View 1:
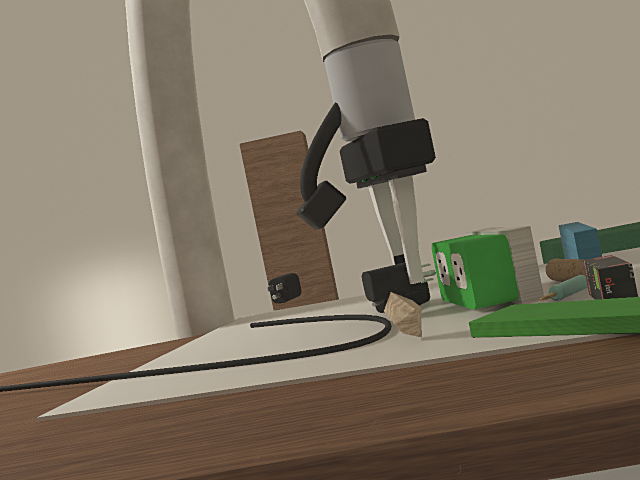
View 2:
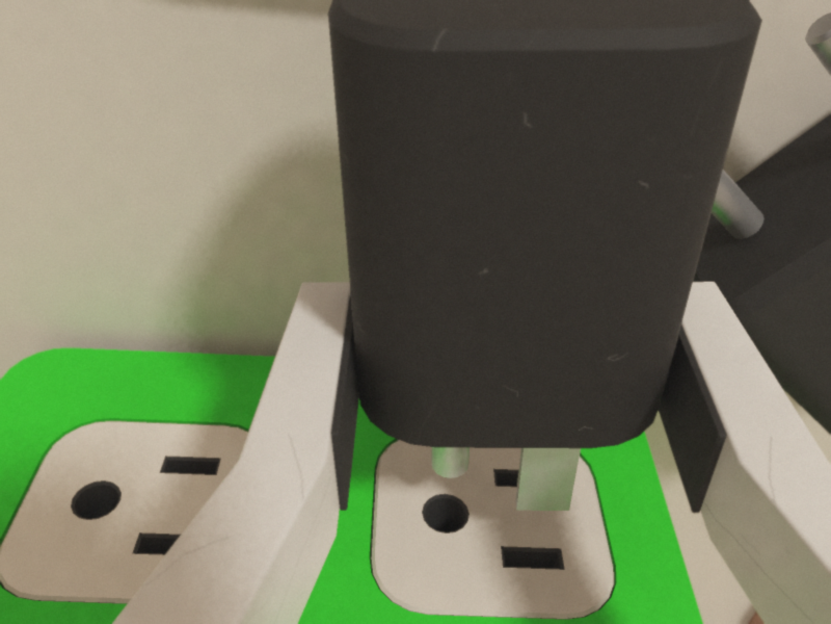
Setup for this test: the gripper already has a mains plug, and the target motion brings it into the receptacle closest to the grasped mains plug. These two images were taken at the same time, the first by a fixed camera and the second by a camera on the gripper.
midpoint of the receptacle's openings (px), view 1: [442, 268]
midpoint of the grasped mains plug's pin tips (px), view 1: [432, 271]
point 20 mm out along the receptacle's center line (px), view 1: [420, 273]
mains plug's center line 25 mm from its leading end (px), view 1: [405, 278]
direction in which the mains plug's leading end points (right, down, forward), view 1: [0.96, -0.22, 0.18]
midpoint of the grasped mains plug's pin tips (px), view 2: [496, 466]
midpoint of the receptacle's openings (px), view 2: [489, 514]
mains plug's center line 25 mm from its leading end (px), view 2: [508, 312]
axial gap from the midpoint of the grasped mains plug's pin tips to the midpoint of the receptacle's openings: 9.1 mm
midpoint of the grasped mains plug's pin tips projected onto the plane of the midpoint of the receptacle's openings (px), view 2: [488, 509]
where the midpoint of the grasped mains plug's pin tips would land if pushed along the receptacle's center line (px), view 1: [443, 269]

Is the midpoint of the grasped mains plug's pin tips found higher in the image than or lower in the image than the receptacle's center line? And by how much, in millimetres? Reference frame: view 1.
lower, 0.8 mm

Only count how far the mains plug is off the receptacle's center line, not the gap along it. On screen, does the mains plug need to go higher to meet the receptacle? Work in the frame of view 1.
Yes

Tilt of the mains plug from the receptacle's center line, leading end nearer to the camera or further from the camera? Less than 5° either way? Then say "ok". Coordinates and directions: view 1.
ok

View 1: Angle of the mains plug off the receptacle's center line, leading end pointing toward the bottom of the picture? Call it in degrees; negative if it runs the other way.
-1

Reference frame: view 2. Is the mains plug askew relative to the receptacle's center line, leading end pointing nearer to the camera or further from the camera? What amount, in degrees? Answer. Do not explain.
0°
